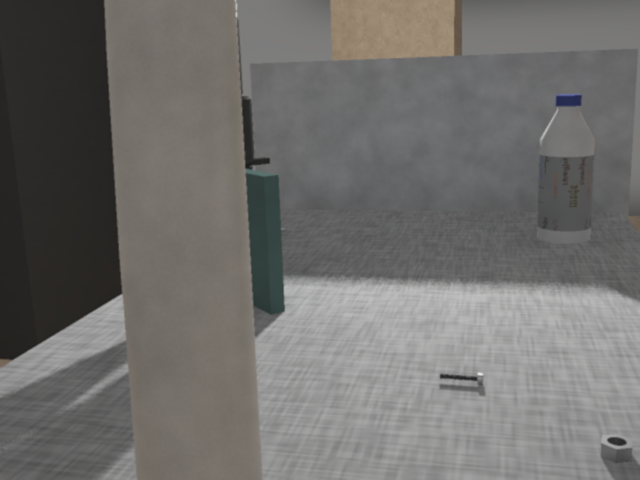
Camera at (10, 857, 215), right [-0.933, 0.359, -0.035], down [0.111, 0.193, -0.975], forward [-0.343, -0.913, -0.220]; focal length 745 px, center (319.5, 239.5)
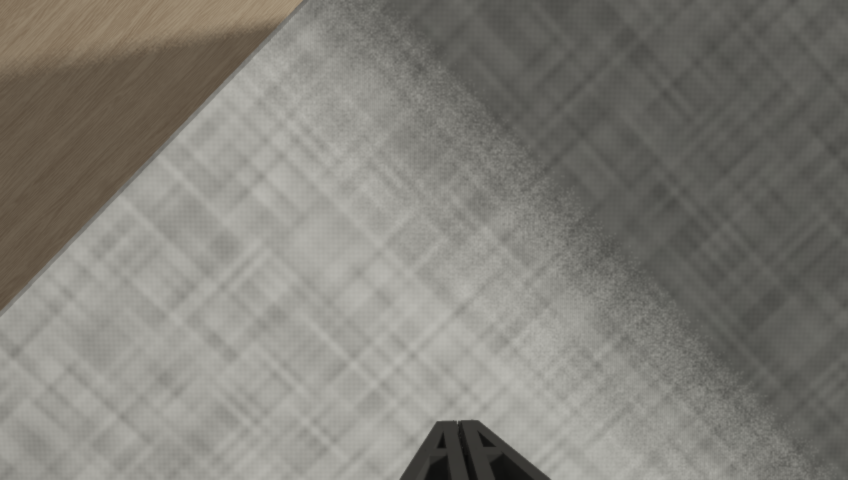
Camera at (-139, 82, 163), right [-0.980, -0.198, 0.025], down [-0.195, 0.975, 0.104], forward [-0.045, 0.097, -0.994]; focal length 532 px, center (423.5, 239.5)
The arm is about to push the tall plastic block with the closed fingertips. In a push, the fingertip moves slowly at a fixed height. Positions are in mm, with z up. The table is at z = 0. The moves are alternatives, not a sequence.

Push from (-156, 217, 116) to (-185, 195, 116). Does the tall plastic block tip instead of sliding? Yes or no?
Yes

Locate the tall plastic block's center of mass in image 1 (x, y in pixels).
(259, 240)

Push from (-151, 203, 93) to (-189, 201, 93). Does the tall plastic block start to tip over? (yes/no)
yes
